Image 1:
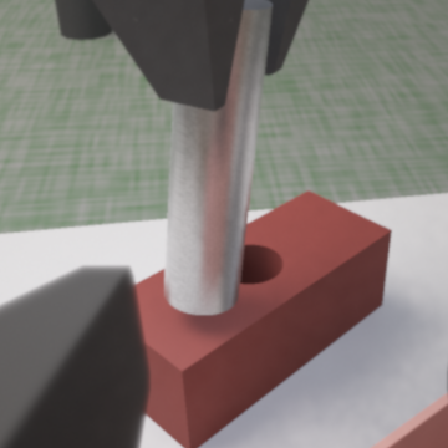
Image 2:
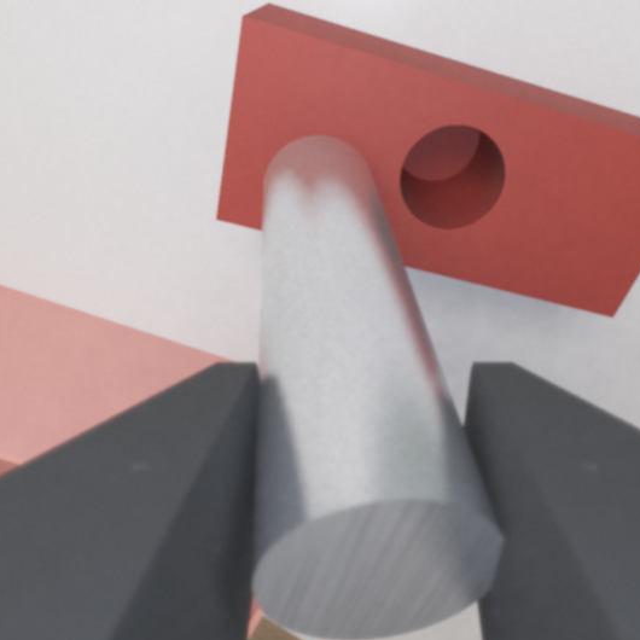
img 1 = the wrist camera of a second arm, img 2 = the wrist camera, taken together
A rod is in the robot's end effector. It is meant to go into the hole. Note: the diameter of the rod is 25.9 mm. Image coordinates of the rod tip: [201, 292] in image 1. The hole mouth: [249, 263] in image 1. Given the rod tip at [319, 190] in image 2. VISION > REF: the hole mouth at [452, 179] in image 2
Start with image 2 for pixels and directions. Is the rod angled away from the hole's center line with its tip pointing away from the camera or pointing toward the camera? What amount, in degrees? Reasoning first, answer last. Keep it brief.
Tip at [319, 190]
50 mm back along its center line: [338, 310]
If it were straight, that would be at [299, 294]
The difference has a component of 20.9 px away from the camera
At about 5.29 px/mm, that's 20.9 / 5.29 = 4.0 mm
Its back end leans asin(4.0 / 50) = 5° that way, so its tip points toward the camera
Answer: 5 degrees toward
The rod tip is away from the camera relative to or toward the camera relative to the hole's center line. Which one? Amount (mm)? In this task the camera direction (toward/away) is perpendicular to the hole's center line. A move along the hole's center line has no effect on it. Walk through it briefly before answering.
Image 2: tip at [319, 190], hole at [452, 179]
Image 1: tip at [201, 292], hole at [249, 263]
Let g be the gap along the axis, d the offset away from image 2's camera, and s the offset to the right in image 2
s ≈ -32.3 mm
In image 2 it looks -10.3 mm out along the axis: 0.34 g + 0.89 d + 0.3 s = -10.3
In image 1 it looks -9.8 mm out along the axis: 0.8 g - 0.25 d + 0.54 s = -9.8
Solving: g = 8.3 mm, d = -3.9 mm
Answer: 3.9 mm toward
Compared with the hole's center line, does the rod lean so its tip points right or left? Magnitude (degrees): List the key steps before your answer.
Tip at [319, 190]
50 mm back along its center line: [338, 310]
If it were straight, that would be at [299, 294]
The difference has a component of 35.3 px right
At about 5.99 px/mm, that's 35.3 / 5.99 = 5.9 mm
Its back end leans asin(5.9 / 50) = 7° that way, so its tip points left
Answer: 7 degrees left
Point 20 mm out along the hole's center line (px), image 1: [249, 220]
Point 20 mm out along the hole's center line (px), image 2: [464, 209]
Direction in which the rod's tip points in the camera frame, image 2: [-0.13, -0.61, 0.78]
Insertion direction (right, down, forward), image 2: [0.00, -0.57, 0.82]
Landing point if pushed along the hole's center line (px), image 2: [321, 179]
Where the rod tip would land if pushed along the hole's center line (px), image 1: [203, 311]
